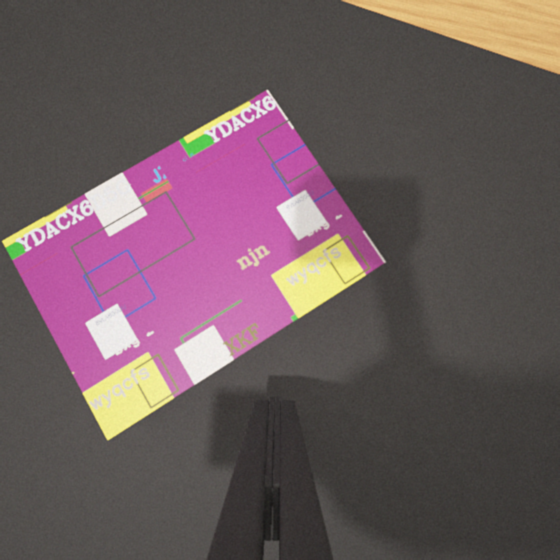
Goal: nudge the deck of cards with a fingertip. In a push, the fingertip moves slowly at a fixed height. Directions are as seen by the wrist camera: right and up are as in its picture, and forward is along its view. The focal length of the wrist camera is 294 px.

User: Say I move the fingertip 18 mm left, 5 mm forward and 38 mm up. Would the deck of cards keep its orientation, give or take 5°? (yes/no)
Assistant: yes

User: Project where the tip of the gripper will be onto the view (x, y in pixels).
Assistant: (220, 299)

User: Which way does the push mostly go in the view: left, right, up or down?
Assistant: up

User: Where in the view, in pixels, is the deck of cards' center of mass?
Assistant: (201, 257)

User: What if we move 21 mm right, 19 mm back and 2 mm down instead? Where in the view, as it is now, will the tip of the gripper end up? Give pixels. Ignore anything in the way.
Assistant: (353, 461)

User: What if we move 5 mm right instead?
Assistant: (288, 418)
